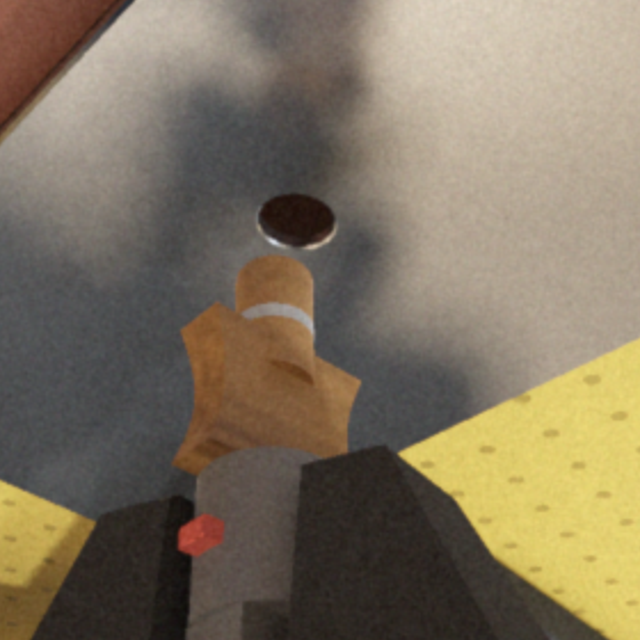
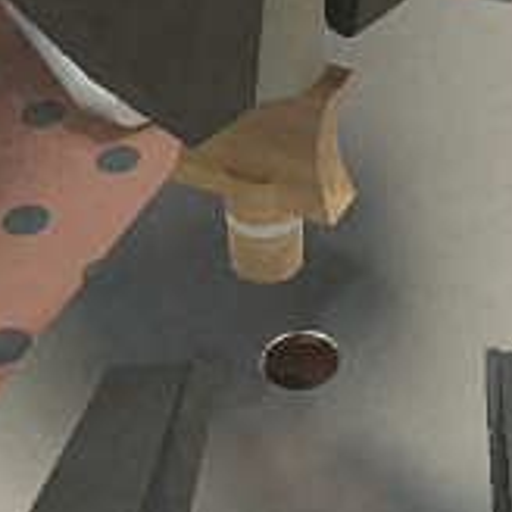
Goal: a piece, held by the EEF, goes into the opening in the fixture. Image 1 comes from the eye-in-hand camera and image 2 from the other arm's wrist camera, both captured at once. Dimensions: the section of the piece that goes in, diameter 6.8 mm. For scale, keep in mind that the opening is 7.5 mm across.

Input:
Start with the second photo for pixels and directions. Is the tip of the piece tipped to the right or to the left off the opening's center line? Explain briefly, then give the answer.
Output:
Tip at (267, 260)
10 mm back along its center line: (261, 174)
If it were straight, that would be at (254, 178)
The difference has a component of 7.7 px to the right
At about 11.33 px/mm, that's 7.7 / 11.33 = 0.7 mm
Its rear end leans asin(0.7 / 10) = 4° that way, so its tip points to the left
Final answer: left
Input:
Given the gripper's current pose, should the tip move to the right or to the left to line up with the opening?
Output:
right
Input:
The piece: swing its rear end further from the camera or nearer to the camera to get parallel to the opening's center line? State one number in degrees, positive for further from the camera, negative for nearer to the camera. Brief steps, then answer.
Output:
Tip at (267, 260)
10 mm back along its center line: (261, 174)
If it were straight, that would be at (254, 178)
The difference has a component of 3.6 px further from the camera
At about 7.3 px/mm, that's 3.6 / 7.3 = 0.5 mm
Its rear end leans asin(0.5 / 10) = 3° that way, so its tip points nearer to the camera
Final answer: -3
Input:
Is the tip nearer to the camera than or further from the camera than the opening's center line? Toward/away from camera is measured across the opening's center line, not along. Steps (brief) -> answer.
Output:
The second photo: tip at (267, 260), opening at (300, 360)
The first photo: tip at (274, 280), opening at (296, 222)
Let g be the gap along the axis, d the offset away from the second photo's camera, and s the offset to the right in the second photo
s ≈ -1.8 mm
In the second photo it looks 9.7 mm out along the axis: 0.68 g + 0.74 d + 0.01 s = 9.7
In the first photo it looks 5.2 mm out along the axis: 0.74 g - 0.66 d + 0.06 s = 5.2
Solving: g = 10.4 mm, d = 3.6 mm
Final answer: further
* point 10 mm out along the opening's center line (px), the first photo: (288, 304)
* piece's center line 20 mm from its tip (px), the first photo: (271, 470)
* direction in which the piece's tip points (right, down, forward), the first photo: [0.01, -0.84, 0.54]
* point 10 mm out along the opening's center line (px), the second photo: (290, 287)
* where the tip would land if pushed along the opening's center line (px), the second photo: (278, 335)
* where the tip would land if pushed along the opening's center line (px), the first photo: (284, 193)
